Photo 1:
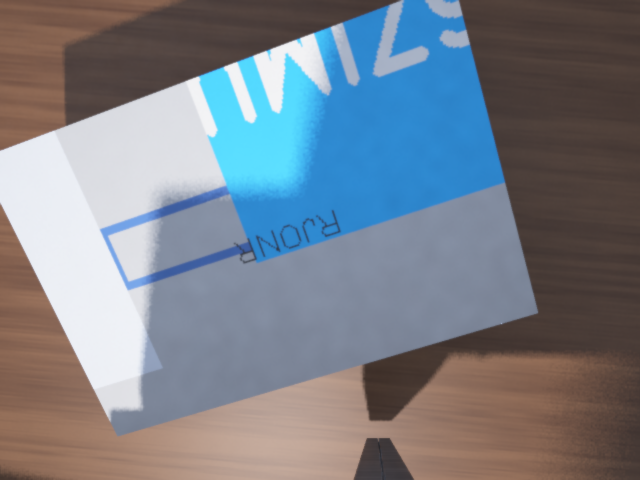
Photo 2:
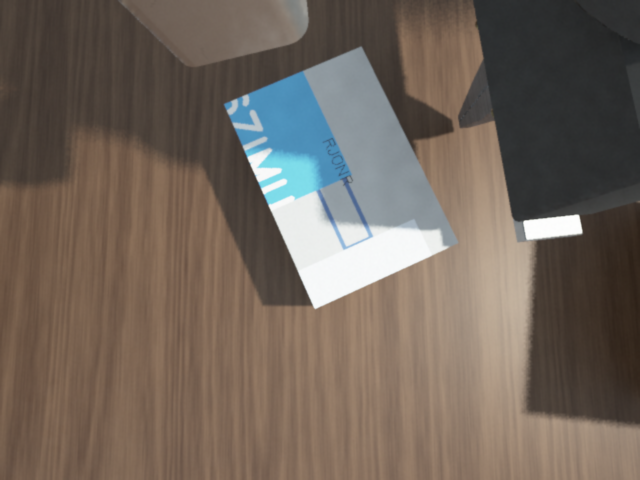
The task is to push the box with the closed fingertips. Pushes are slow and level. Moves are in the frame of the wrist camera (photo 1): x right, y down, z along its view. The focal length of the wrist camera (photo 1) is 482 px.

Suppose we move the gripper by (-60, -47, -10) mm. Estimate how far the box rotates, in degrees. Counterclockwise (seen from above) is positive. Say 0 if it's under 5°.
-31

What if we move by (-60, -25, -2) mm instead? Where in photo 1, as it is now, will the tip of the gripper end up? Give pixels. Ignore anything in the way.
(159, 355)
